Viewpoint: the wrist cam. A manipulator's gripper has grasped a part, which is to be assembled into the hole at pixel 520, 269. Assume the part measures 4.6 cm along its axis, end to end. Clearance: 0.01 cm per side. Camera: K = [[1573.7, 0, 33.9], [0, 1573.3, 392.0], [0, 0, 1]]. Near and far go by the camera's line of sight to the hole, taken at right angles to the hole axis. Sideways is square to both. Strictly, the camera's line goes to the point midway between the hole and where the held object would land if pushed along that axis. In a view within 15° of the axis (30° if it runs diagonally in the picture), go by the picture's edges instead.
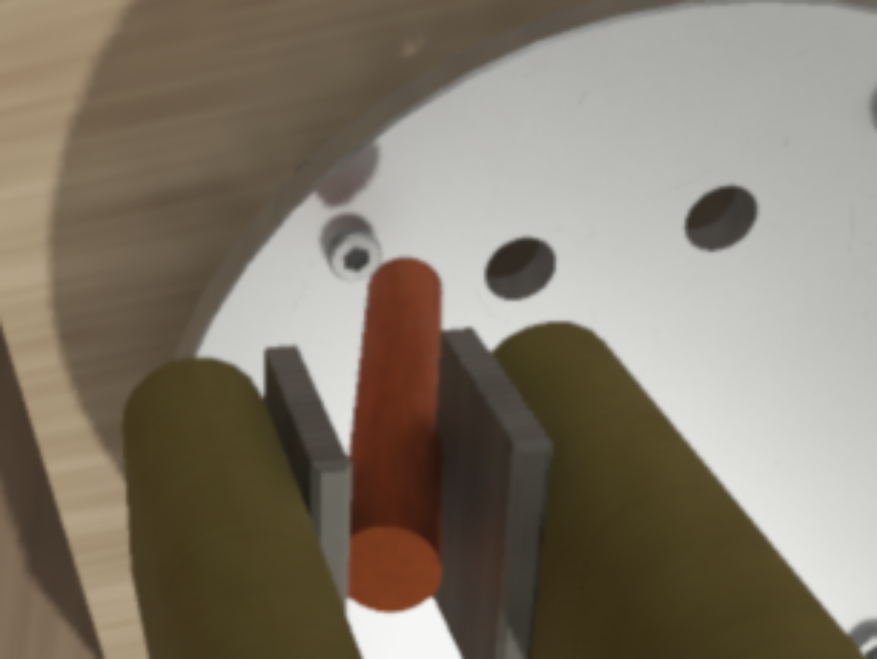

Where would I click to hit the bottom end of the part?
(404, 291)

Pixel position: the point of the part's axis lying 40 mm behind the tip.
(390, 523)

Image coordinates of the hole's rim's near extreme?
(504, 243)

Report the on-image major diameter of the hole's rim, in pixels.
76 px

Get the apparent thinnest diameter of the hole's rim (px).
60 px

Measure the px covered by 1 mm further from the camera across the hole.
8.7

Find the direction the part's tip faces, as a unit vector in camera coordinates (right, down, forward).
[0.23, -0.45, 0.86]

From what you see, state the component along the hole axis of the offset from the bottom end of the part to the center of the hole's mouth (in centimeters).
0.66 cm

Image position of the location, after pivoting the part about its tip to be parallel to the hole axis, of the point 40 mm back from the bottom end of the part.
(561, 578)

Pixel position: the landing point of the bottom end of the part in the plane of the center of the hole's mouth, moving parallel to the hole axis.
(385, 256)

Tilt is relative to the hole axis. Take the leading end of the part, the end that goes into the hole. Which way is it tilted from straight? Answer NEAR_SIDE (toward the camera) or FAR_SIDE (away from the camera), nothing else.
FAR_SIDE

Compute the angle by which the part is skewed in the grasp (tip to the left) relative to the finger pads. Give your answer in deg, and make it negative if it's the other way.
-17

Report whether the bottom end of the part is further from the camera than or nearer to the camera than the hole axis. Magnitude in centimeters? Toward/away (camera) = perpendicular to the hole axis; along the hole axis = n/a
Nearer, 0.89 cm

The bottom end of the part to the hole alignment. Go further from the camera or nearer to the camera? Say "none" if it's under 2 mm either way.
Further
